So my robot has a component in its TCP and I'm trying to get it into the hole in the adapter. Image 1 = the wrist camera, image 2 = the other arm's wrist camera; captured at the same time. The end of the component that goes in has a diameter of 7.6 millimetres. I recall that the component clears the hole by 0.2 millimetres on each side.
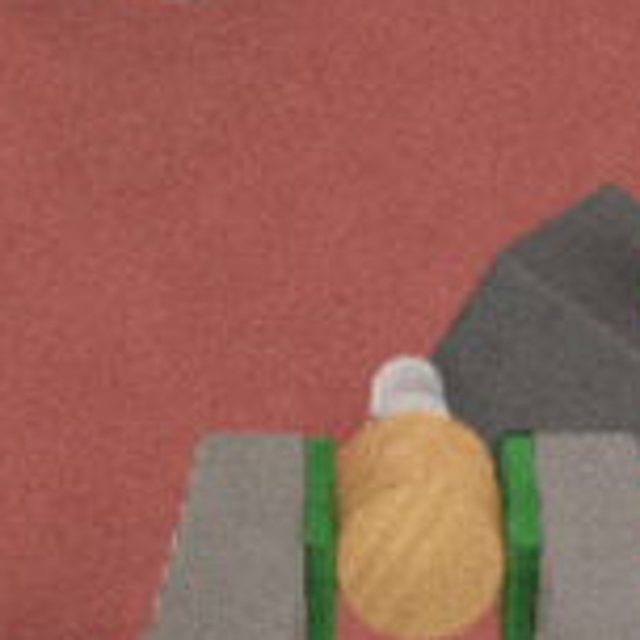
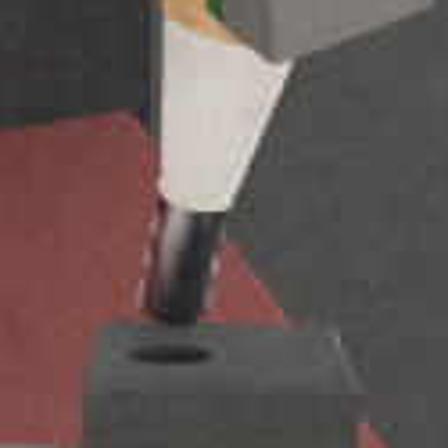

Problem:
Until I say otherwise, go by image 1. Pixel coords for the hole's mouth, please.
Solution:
(523, 468)

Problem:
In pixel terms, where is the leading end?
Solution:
(408, 390)

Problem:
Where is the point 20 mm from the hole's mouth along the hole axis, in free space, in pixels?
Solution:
(468, 525)

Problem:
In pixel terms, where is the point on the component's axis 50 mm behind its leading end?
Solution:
(419, 551)

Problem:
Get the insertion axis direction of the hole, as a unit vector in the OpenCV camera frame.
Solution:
[0.35, -0.23, 0.91]

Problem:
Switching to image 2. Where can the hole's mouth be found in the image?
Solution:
(169, 353)

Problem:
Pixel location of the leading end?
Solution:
(170, 309)

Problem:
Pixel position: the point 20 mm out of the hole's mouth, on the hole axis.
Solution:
(173, 154)

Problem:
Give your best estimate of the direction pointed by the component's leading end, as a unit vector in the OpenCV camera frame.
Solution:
[-0.19, 0.83, 0.52]

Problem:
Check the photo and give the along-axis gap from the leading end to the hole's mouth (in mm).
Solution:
1.4 mm

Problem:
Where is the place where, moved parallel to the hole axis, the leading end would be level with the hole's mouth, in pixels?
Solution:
(170, 321)

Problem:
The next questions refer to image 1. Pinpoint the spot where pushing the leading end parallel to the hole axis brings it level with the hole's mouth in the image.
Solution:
(412, 387)

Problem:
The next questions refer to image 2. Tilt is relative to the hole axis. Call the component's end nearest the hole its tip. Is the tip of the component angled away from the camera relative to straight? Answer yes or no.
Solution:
yes

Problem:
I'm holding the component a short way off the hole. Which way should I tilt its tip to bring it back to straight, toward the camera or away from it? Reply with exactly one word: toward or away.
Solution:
toward

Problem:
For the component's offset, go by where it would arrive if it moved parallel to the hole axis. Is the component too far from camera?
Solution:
Yes

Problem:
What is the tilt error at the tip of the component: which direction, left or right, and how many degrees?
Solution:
Left, 10°

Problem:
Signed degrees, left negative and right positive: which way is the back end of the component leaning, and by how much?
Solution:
+10°

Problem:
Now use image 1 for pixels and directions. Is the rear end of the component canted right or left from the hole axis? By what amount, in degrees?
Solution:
Right, 20°

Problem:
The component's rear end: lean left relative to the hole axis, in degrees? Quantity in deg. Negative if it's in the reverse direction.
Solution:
-20
